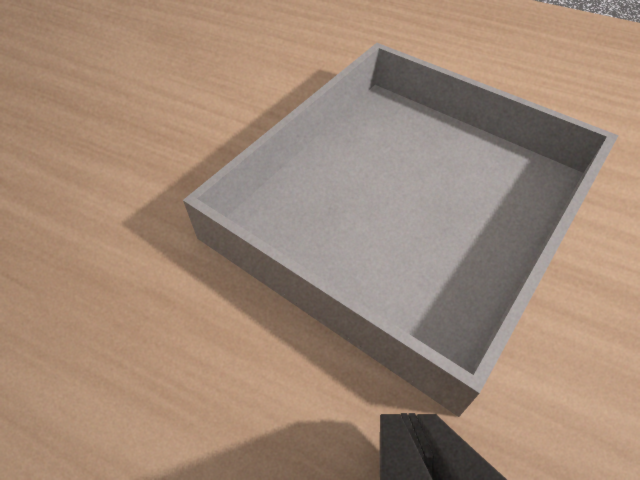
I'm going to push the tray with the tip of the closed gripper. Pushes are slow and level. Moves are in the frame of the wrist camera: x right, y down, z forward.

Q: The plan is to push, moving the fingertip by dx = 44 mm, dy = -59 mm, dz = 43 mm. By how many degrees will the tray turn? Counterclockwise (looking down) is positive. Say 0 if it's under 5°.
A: 27

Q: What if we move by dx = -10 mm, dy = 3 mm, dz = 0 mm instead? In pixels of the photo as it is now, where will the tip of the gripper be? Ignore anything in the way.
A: (373, 447)
